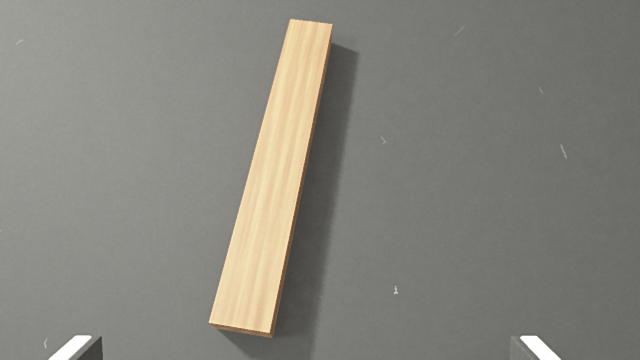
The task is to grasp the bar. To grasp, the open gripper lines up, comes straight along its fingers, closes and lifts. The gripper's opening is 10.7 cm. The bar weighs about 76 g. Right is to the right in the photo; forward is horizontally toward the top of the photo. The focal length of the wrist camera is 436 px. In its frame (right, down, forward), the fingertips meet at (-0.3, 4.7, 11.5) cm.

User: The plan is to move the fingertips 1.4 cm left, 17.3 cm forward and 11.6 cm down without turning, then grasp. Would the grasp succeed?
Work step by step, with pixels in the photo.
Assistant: Open fingertips: (215, 103) and (372, 103)
Their height above the table: 1.1 cm
Way in: clear.
The fingers overlap it by 1.3 cm from their tips.
Width at the pads: 3.4 cm
Once gripped, the pads press on it about 10° from head-on.
Weight: about 76 g
Center of mass: (282, 153)
The pads can hold that.
Answer: Yes

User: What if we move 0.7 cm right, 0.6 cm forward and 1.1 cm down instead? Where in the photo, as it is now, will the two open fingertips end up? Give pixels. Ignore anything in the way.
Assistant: (147, 342) and (512, 342)

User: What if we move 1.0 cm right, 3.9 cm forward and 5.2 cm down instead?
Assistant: (205, 269) and (465, 269)

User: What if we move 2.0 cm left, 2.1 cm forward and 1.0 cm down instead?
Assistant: (66, 288) and (416, 288)
